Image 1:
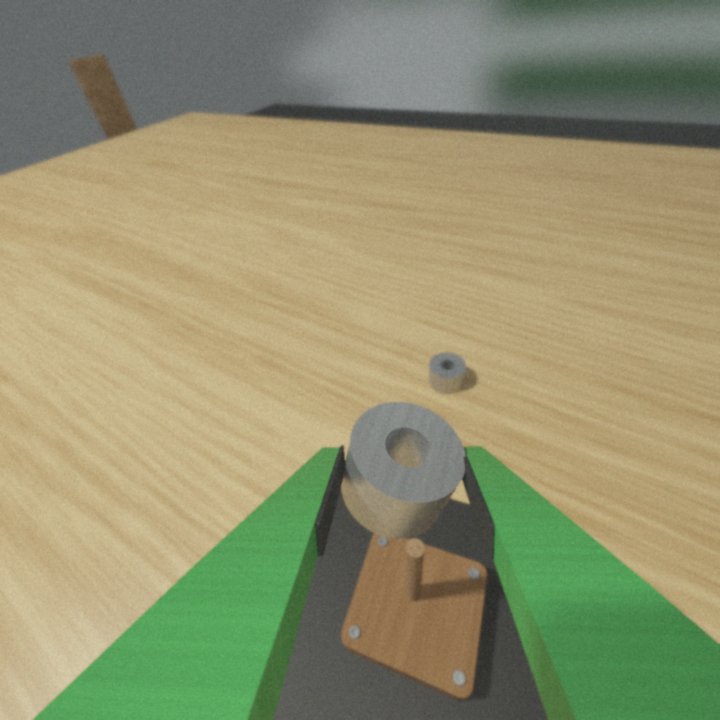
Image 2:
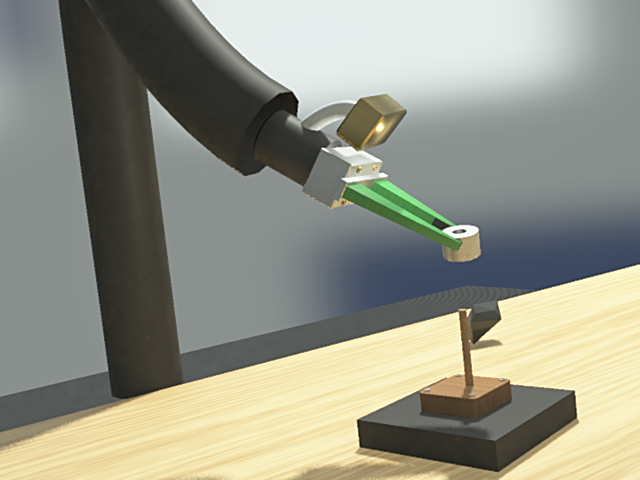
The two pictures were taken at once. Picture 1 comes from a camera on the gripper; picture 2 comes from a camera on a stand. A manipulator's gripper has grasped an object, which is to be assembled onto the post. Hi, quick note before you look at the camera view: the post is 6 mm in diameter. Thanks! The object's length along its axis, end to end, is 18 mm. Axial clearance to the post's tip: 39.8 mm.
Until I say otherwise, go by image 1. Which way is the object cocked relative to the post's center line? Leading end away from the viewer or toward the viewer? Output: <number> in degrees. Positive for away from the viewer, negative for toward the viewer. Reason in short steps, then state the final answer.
Leading end at (392, 486)
10 mm back along its center line: (400, 466)
If it were straight, that would be at (391, 467)
The difference has a component of 2.1 px away from the viewer
At about 3.67 px/mm, that's 2.1 / 3.67 = 0.6 mm
Its rear end leans asin(0.6 / 10) = 3° that way, so its leading end points toward the viewer
Answer: -3
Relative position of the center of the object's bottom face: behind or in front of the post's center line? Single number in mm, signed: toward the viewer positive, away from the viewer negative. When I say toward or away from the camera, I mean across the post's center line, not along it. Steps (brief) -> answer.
Image 1: leading end at (392, 486), post at (415, 547)
Image 2: leading end at (461, 255), post at (462, 309)
Let g be the gap along the axis, d the offset away from image 1's camera, and s the offset to the right in image 1
s ≈ -6.4 mm
In image 1 it looks 14.0 mm out along the axis: 0.32 g + 0.95 d + 0.07 s = 14.0
In image 2 it looks 40.1 mm out along the axis: 0.98 g - 0.05 d - 0.17 s = 40.1
Solving: g = 39.9 mm, d = 1.8 mm
Answer: -1.8
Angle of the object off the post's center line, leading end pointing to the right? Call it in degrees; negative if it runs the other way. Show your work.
Leading end at (392, 486)
10 mm back along its center line: (400, 466)
If it were straight, that would be at (391, 467)
The difference has a component of 9.4 px to the right
At about 4.06 px/mm, that's 9.4 / 4.06 = 2.3 mm
Its rear end leans asin(2.3 / 10) = 13° that way, so its leading end points to the left
Answer: -13
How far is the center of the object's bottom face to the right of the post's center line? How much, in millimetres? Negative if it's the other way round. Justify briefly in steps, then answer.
Leading end at (392, 486), post at (415, 547)
Gap along the axis ≈ 39.8 mm
Pushed straight on, it lands at (395, 541)
Its miss has a component of 19.1 px to the left
Scale that way ≈ 2.99 px/mm
Offset = 19.1 / 2.99 = 6.4 mm
Answer: -6.4
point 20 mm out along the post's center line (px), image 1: (415, 523)
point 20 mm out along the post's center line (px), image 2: (459, 282)
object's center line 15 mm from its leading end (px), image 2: (459, 236)
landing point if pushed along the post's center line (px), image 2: (467, 308)
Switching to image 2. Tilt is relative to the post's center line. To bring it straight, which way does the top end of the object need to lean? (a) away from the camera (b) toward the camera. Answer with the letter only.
a
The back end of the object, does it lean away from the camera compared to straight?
No
